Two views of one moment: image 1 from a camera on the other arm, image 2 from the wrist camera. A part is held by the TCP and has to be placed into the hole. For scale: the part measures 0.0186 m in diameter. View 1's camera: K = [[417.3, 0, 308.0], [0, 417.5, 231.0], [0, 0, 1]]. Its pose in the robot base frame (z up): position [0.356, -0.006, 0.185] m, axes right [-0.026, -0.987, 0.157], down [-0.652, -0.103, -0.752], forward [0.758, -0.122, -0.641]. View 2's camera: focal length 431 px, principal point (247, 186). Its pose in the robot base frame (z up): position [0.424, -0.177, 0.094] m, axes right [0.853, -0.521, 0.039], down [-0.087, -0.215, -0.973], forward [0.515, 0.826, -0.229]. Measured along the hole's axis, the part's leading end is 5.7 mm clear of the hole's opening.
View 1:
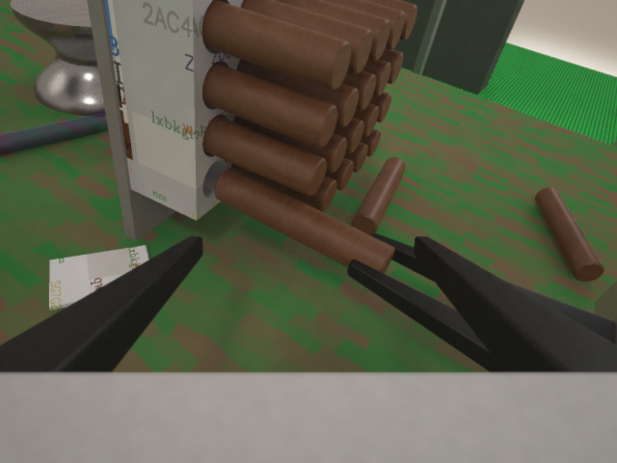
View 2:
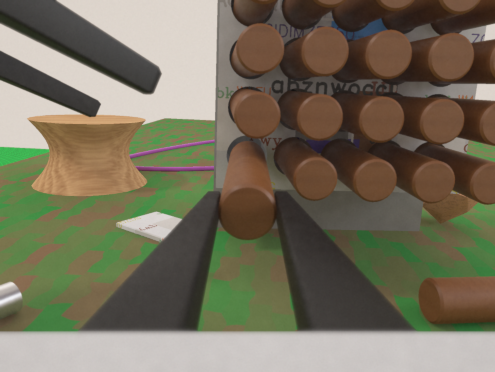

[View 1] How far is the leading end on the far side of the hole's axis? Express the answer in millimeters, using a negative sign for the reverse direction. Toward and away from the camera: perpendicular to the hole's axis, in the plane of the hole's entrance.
+0.3
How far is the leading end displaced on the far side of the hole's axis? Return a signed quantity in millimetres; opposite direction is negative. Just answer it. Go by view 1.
+0.3
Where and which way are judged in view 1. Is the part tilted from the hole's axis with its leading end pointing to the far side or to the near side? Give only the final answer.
far side
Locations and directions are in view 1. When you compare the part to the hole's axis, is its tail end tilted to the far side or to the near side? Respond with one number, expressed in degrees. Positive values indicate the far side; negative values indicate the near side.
-2
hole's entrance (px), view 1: (215, 178)
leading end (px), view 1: (224, 183)
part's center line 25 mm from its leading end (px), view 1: (263, 203)
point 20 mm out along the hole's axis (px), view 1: (247, 192)
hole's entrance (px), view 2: (246, 155)
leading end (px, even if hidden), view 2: (247, 158)
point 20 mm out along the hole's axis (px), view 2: (249, 162)
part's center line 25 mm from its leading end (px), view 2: (247, 167)
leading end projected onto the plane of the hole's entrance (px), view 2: (246, 156)
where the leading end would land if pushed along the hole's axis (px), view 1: (215, 179)
